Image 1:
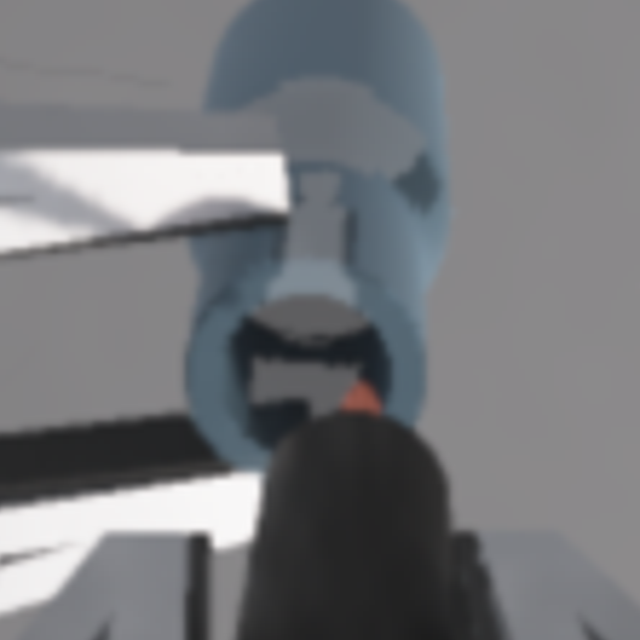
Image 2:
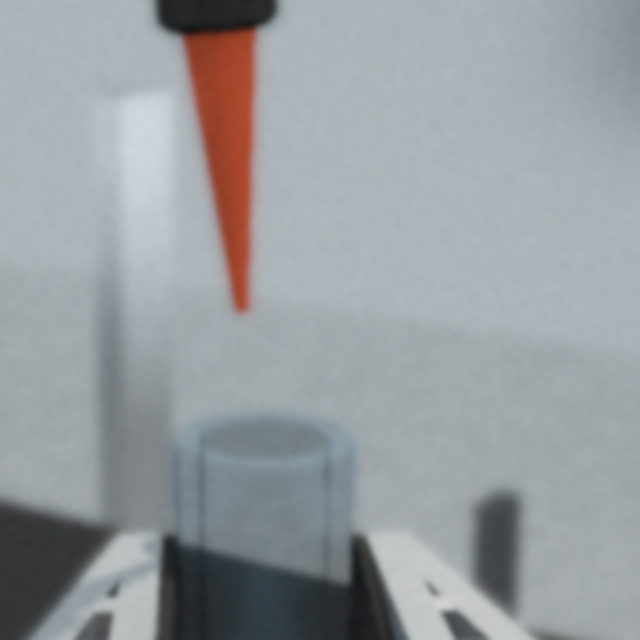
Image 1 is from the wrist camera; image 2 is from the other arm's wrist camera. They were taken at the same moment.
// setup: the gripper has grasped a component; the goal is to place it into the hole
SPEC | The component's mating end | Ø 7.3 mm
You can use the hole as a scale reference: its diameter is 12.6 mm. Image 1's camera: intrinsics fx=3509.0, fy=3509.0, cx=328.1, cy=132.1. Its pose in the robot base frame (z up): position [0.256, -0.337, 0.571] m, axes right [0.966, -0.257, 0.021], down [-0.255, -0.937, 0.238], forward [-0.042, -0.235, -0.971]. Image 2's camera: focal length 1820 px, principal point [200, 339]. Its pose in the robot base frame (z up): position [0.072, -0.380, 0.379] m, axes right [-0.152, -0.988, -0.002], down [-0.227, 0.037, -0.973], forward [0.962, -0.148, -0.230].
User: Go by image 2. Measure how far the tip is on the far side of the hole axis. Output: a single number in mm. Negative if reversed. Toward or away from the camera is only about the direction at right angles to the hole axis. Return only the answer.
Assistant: 4.3
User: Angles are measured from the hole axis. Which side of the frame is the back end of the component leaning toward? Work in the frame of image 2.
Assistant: Left
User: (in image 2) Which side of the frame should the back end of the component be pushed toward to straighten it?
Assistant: Right
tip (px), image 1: [361, 393]
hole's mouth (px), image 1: [305, 377]
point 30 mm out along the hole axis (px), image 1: [295, 521]
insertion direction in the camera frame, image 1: [0.02, -0.24, 0.97]
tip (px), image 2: [241, 311]
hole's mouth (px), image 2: [264, 438]
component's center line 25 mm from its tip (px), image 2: [220, 55]
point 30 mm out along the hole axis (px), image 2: [265, 130]
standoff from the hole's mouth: 11.5 mm
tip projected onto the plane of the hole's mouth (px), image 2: [241, 424]
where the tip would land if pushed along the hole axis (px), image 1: [362, 343]
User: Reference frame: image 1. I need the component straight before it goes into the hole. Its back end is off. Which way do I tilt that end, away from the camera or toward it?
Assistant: Away from the camera.
